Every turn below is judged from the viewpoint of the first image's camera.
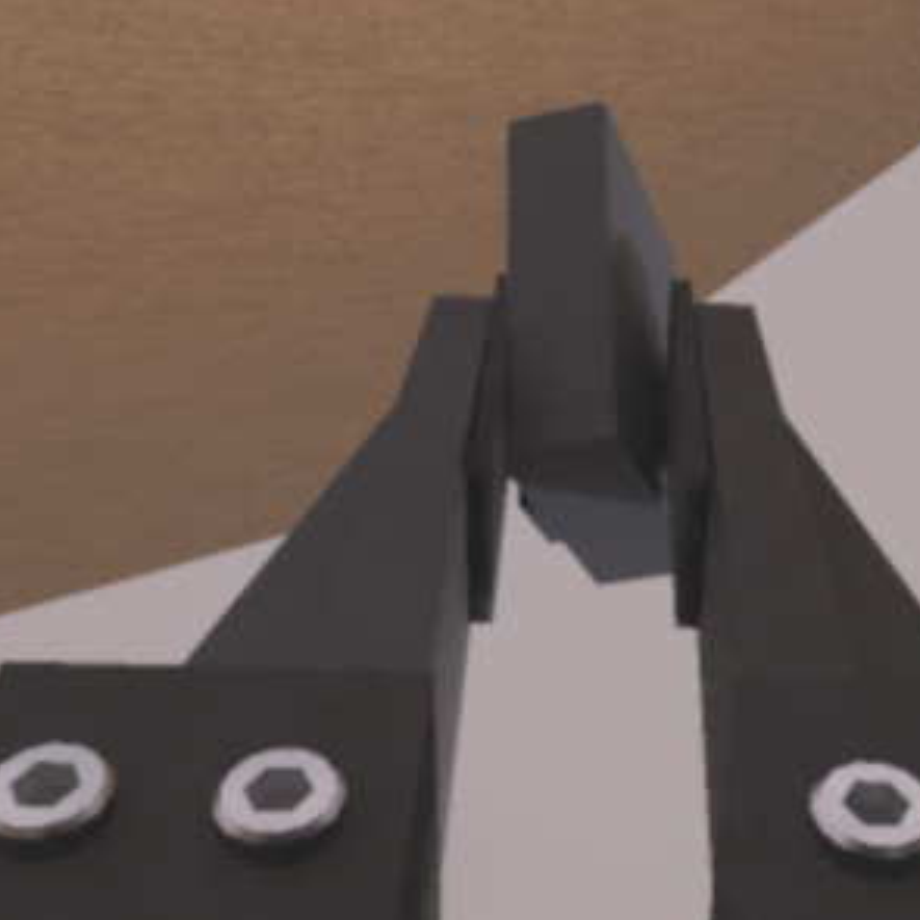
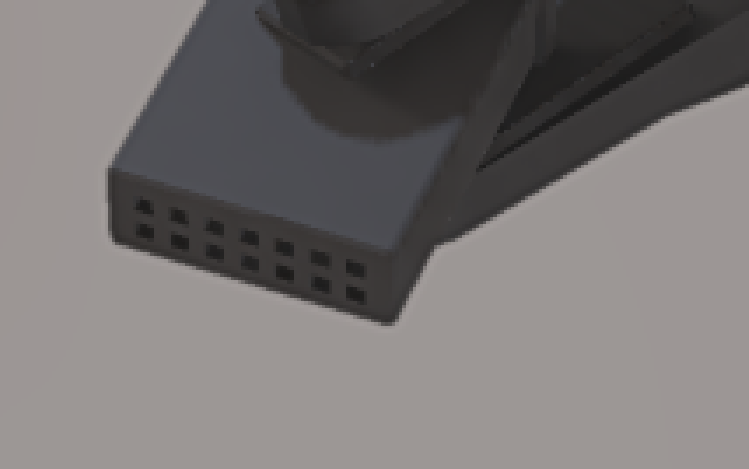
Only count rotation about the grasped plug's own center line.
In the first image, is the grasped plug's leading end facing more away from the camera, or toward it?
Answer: away

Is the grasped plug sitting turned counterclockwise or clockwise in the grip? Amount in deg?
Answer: 18° counterclockwise

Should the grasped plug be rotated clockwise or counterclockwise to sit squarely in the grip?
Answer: clockwise
